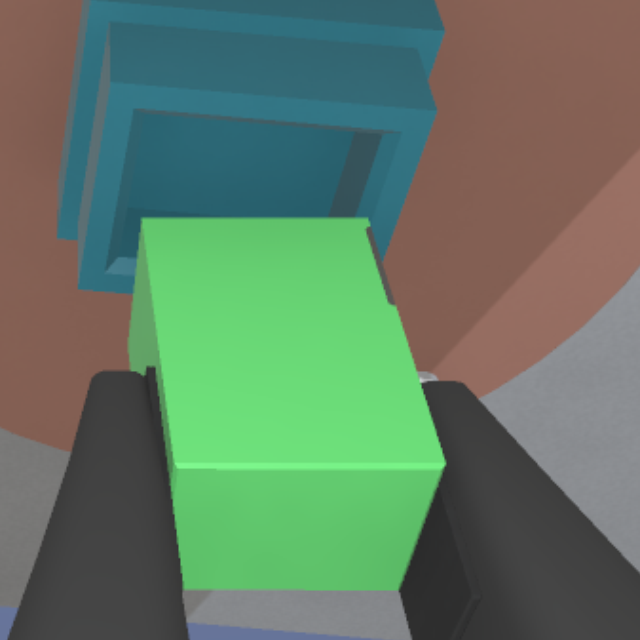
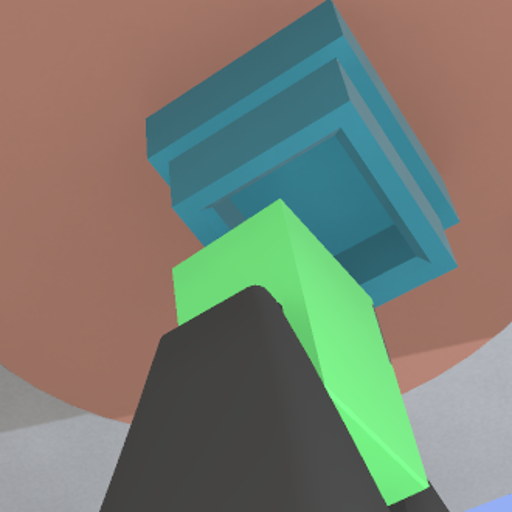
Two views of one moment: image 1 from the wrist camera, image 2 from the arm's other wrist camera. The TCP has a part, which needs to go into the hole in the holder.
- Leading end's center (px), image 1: (242, 282)
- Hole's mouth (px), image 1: (245, 206)
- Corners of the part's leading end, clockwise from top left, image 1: (141, 216), (367, 216), (335, 343), (127, 342)
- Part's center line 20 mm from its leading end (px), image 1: (272, 430)
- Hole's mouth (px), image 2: (317, 237)
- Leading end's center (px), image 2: (272, 282)
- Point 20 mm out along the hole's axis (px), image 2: (342, 343)
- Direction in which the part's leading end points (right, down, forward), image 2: [0.01, -0.72, 0.70]
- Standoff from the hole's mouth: 2.5 mm
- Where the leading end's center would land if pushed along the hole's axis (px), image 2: (270, 270)
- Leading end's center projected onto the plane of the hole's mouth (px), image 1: (240, 266)
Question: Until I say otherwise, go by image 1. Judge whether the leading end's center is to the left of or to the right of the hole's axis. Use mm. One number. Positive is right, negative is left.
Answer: -1.2
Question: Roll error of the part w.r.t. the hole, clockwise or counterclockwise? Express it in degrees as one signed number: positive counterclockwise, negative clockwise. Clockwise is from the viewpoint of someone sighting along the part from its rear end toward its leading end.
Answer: 3.9
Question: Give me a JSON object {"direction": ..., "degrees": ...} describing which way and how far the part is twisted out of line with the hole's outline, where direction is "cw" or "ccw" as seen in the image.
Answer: {"direction": "ccw", "degrees": 3.9}
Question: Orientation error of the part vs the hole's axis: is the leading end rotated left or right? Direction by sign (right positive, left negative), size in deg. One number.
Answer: -2.9
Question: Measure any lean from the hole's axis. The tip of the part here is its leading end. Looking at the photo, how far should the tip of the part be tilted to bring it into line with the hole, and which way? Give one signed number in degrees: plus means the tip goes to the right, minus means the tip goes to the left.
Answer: 2.9°
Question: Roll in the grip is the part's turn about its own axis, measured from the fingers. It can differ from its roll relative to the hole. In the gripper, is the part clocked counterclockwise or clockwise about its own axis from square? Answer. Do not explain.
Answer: Counterclockwise
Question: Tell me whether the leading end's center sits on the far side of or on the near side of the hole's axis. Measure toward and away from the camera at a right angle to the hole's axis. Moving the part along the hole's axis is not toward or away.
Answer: Far side
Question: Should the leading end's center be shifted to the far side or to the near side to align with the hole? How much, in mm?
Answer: 7.2 mm to the near side
